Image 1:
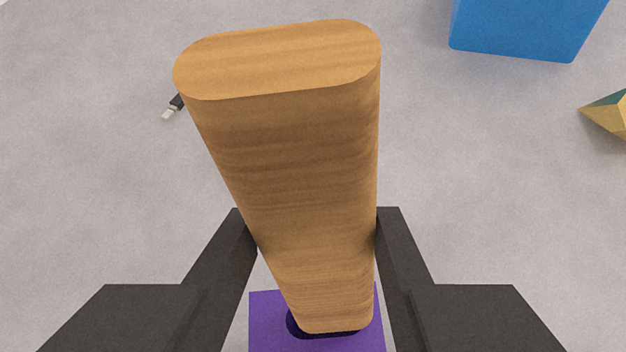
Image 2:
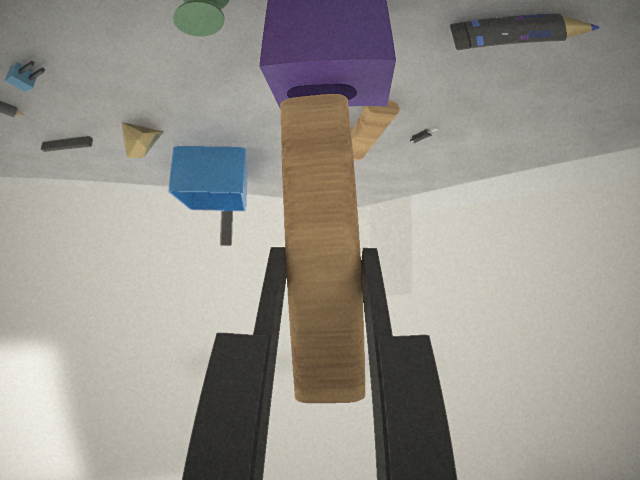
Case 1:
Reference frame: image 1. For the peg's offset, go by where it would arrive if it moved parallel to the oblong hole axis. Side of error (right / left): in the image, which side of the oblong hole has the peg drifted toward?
Right
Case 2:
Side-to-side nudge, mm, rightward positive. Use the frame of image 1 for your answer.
-3.6 mm
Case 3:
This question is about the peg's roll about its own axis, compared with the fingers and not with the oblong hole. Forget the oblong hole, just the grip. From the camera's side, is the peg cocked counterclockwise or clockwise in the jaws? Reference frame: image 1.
counterclockwise
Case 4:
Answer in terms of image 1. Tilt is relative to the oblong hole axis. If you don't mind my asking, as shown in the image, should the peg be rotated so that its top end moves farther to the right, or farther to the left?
Its top end should move 3.6° farther to the right.
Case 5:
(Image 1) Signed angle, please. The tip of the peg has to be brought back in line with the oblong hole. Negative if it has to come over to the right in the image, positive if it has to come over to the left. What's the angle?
3.6°
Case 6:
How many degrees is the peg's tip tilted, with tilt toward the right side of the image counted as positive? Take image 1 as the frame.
3.6°
